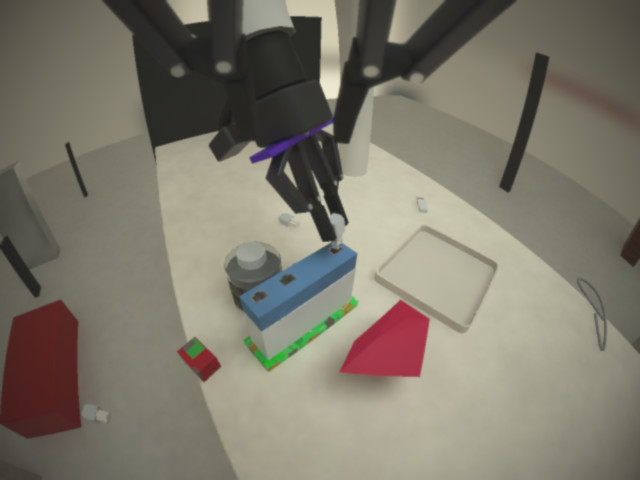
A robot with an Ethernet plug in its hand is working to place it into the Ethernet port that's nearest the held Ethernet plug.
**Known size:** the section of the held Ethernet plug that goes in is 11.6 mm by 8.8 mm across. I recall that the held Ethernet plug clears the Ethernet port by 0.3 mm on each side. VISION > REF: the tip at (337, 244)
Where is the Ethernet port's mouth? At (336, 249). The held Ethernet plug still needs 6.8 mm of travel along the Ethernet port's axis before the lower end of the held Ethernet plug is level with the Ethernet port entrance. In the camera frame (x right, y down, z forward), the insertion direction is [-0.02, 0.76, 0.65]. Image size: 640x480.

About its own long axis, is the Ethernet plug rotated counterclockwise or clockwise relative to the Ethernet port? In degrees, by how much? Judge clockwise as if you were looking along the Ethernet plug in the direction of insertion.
Hard to tell from this view: somewhere between 9° counterclockwise and 40° counterclockwise. I'd look again from closer, or from another side.
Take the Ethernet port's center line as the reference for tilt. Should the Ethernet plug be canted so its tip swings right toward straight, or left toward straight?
Left
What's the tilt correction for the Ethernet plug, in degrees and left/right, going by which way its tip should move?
8° left
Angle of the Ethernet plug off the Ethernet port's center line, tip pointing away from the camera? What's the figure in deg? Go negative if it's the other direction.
8
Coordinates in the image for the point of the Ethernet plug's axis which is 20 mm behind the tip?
(335, 231)
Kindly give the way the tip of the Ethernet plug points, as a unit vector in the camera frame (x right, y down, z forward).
[0.14, 0.67, 0.73]
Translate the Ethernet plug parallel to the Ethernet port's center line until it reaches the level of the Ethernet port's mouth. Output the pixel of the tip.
(337, 249)
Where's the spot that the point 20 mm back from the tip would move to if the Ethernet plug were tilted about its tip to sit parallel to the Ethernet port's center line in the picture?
(338, 229)
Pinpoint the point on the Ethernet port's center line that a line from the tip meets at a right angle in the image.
(336, 244)
